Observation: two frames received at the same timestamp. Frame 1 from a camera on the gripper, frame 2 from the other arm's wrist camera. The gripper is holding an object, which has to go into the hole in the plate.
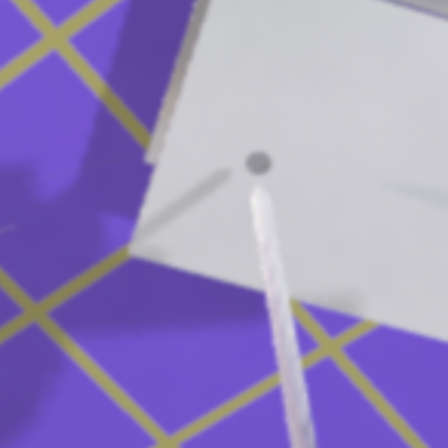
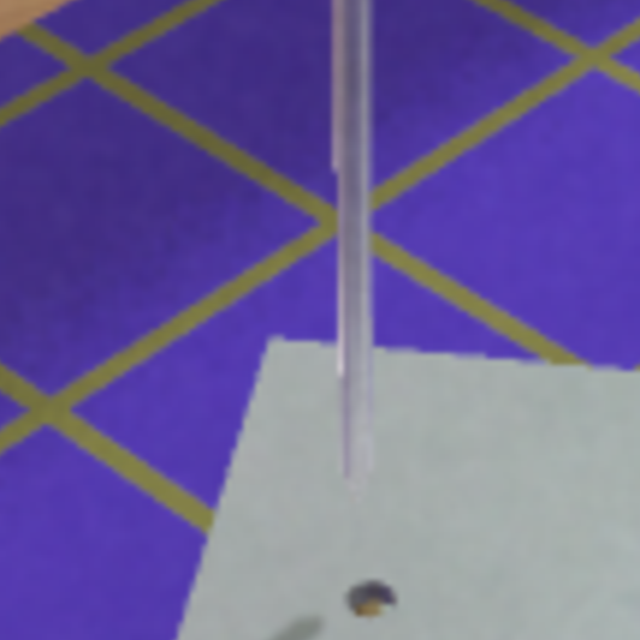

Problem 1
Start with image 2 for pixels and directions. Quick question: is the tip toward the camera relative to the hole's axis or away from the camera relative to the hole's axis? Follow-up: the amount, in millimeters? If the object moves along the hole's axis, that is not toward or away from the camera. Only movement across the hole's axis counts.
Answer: 1.3 mm away
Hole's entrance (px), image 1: x=258, y=163
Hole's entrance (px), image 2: x=371, y=599
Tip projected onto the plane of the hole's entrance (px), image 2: x=366, y=586
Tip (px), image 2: x=356, y=502
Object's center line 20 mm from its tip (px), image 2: x=354, y=266
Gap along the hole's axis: 8.2 mm

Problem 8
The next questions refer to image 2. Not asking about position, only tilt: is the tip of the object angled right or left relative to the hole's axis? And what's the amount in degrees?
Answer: 5° left

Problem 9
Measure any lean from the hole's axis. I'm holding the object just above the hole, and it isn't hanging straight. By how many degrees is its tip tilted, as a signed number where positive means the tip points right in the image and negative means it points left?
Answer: -5°

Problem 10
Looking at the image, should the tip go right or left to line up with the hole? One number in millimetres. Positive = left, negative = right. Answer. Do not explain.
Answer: -0.2
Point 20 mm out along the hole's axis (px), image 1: x=259, y=244
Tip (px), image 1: x=257, y=184
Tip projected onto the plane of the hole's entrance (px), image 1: x=257, y=154

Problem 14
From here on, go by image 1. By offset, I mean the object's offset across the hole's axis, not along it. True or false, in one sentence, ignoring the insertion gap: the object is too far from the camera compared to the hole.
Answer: False, it is not too far from the camera.
